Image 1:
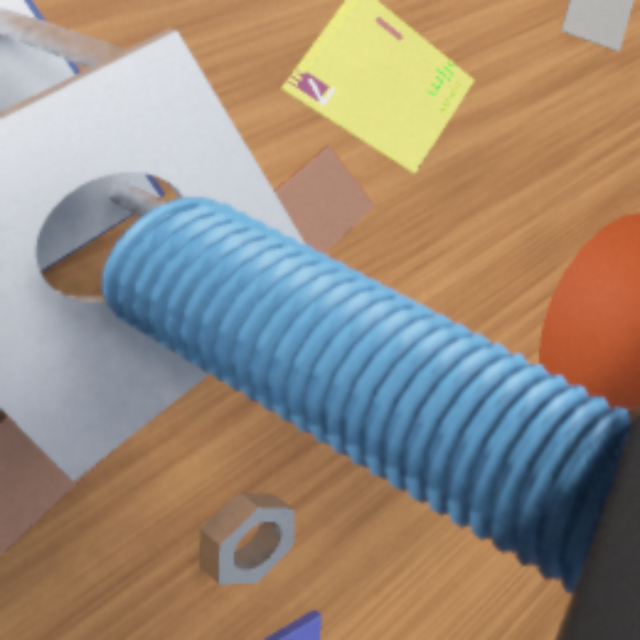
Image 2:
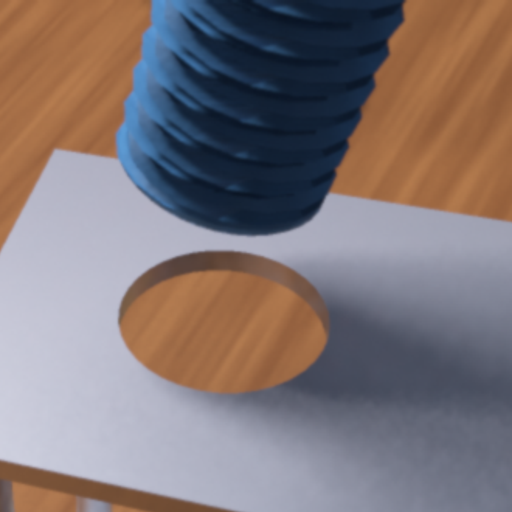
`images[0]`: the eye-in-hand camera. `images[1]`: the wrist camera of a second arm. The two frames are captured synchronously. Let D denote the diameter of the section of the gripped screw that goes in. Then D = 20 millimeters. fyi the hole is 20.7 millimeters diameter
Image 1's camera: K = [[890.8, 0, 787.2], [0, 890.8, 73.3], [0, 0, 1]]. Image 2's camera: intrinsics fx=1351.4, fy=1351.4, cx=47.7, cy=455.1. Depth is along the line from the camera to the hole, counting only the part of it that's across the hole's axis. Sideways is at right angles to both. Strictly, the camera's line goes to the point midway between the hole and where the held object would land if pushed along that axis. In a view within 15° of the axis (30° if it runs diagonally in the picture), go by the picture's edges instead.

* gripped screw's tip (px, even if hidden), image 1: (170, 257)
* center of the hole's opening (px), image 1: (118, 237)
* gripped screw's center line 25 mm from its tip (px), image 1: (292, 325)
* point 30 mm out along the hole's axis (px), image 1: (217, 294)
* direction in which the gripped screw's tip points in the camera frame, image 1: [-0.89, -0.30, 0.33]
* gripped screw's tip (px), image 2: (220, 171)
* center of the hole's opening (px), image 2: (223, 317)
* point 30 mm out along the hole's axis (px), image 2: (243, 46)
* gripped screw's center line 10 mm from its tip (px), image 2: (253, 74)
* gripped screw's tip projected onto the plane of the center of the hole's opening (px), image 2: (211, 310)
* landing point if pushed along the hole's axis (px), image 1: (117, 227)
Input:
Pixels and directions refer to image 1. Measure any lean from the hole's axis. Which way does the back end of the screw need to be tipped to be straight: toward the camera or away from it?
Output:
The back end needs to be tipped toward the camera.
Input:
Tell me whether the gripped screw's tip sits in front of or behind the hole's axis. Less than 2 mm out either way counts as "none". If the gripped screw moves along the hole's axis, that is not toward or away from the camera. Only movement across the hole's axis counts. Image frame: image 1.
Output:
none
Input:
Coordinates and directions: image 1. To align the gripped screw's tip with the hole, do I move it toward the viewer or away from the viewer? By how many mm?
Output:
1.1 mm away
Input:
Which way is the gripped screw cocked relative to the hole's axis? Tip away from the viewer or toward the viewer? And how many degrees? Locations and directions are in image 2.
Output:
2 deg toward
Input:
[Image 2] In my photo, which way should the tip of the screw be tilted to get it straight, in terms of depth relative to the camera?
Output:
Away from the camera
